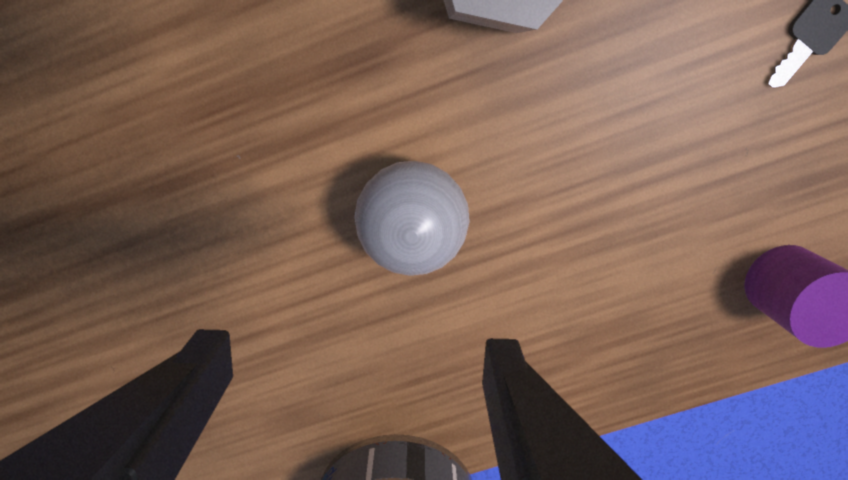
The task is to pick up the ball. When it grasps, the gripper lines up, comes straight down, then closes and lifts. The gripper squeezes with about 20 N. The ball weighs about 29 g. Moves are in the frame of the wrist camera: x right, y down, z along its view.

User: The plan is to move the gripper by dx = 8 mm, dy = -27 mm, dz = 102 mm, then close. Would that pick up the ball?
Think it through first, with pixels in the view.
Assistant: Open fingertips: [345, 232] and [476, 237]
Their height above the table: 26 mm
Way in: clear.
The fingers overlap it by 19 mm from their tips.
Width at the pads: 43 mm
Once gripped, the pads press on it about 15° from head-on.
Weight: about 29 g
Center of mass: [412, 218], 6 mm horizontally from the middle of where it's gripped
The pads can hold that.
Answer: Yes.

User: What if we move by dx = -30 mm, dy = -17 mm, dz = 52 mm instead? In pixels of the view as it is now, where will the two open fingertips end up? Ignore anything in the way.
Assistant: [196, 261] and [368, 267]

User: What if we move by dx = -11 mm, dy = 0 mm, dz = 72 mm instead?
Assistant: [276, 309] and [429, 314]
